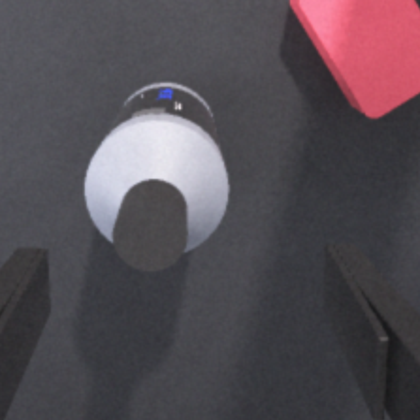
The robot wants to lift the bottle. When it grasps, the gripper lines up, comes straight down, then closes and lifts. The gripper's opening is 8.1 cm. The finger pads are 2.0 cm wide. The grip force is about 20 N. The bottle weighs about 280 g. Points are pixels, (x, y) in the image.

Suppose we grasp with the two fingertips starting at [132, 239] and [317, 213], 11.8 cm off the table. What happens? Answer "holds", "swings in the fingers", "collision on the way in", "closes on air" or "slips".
collision on the way in
